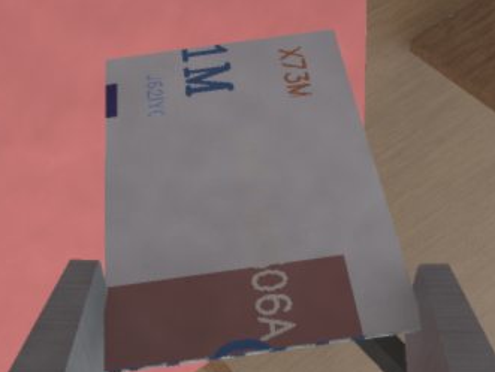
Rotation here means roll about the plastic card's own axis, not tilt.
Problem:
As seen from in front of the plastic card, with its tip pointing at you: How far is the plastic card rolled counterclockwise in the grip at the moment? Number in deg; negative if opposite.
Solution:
-5
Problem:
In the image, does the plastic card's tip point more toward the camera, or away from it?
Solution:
Away
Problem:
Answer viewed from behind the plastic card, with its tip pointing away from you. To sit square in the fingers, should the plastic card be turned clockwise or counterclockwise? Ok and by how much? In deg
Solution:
Clockwise, 5°
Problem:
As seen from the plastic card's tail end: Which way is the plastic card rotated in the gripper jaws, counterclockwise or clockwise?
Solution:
Counterclockwise
